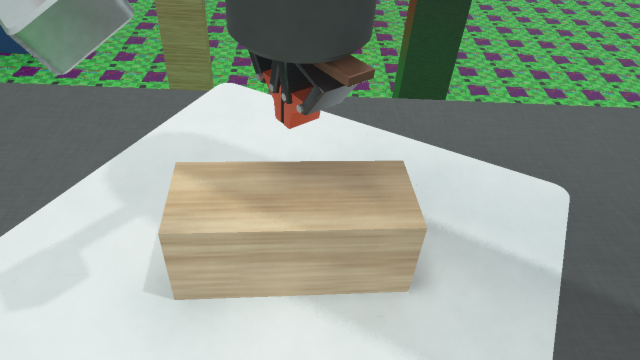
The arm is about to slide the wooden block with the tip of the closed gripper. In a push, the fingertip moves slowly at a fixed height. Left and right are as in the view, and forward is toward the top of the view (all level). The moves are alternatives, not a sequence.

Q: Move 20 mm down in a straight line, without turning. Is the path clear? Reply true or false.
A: true

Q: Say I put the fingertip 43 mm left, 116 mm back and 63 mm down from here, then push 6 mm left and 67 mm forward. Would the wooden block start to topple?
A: No.

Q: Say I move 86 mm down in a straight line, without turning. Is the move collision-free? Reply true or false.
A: false

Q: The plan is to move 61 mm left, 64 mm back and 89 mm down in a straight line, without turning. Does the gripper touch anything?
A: Yes.
